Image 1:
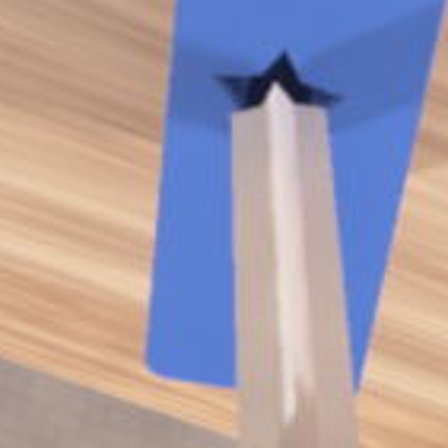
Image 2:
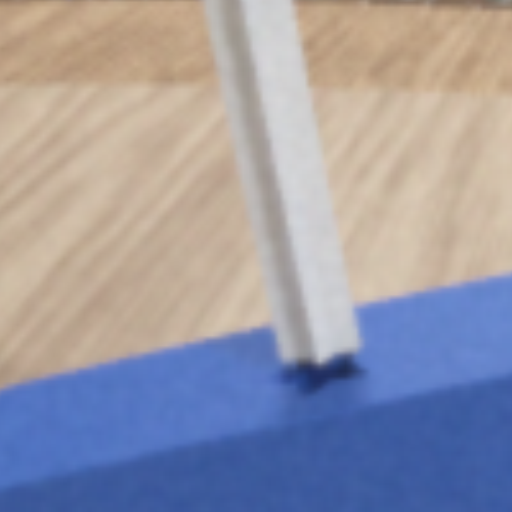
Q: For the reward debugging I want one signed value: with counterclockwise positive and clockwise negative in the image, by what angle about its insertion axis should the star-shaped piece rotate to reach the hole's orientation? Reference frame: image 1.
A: -11°
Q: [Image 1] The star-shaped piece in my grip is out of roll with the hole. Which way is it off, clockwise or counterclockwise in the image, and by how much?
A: Counterclockwise, by 11°.
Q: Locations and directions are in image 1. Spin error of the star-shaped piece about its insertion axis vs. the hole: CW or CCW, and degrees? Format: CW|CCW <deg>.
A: CCW 11
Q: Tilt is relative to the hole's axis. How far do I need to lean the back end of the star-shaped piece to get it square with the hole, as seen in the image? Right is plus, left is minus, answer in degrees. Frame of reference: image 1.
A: -8°
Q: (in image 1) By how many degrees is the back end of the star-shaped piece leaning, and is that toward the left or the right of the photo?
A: 8°, toward the right.
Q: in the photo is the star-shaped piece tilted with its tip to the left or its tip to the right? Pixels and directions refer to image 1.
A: left
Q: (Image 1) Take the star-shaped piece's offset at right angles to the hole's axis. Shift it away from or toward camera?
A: Toward
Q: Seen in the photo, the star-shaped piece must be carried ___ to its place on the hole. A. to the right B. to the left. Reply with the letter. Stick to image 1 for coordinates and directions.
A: B
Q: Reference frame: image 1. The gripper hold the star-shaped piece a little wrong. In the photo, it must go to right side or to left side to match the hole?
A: Left side
